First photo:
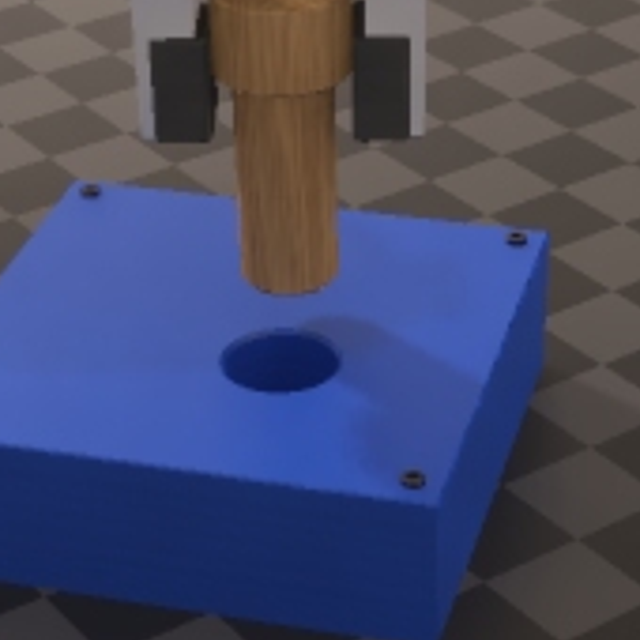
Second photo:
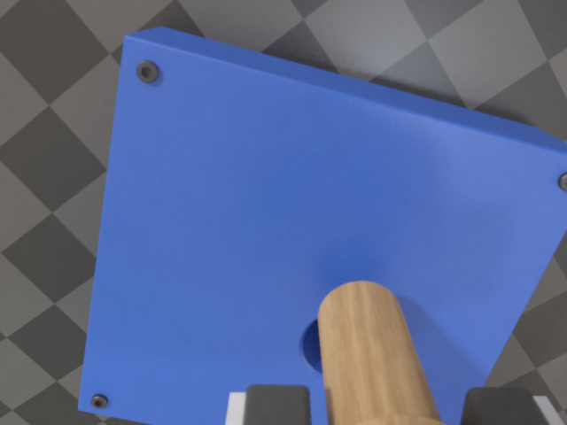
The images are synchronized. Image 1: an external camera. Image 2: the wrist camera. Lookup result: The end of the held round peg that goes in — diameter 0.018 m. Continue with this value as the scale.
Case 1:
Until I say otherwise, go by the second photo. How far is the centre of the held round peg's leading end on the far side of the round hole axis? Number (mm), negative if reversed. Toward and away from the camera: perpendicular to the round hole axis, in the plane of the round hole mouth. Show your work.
The second photo: tip at [358, 313], round hole at [344, 347]
The first photo: tip at [290, 275], round hole at [281, 359]
Let g be the gap along the axis, d the offset away from the second photo's camera, and s the offset to the right in the second photo
s ≈ 4.7 mm
In the second photo it looks -6.6 mm out along the axis: 0.63 g + 0.78 d - 0.02 s = -6.6
In the first photo it looks 15.5 mm out along the axis: 0.86 g - 0.51 d + 0.08 s = 15.5
Solving: g = 8.5 mm, d = -15.2 mm
So: -15.2
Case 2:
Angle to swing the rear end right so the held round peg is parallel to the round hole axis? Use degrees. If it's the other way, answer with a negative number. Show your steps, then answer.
Tip at [358, 313]
30 mm back along its center line: [382, 420]
If it were straight, that would be at [382, 420]
The difference has a component of 0.0 px left
At about 6.15 px/mm, that's 0.0 / 6.15 = 0.0 mm
Its rear end leans asin(0.0 / 30) = 0° that way
So: 0
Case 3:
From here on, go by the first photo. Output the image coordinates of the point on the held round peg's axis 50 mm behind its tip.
[280, 16]
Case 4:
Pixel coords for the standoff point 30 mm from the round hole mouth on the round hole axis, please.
[275, 210]
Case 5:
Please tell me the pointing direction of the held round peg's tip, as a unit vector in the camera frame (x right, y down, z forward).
[0.02, 0.78, 0.62]
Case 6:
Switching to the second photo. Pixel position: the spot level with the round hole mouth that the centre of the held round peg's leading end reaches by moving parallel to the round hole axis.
[354, 292]
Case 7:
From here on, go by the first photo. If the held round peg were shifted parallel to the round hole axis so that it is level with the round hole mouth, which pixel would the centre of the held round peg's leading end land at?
[291, 315]
